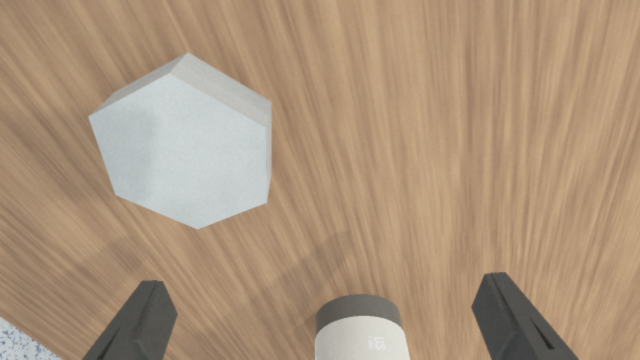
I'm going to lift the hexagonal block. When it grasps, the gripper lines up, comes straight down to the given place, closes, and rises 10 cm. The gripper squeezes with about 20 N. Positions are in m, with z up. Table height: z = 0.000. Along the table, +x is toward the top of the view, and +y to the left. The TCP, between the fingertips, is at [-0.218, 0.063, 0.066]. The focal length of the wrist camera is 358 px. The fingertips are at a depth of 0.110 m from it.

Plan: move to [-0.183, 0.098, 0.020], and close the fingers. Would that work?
No
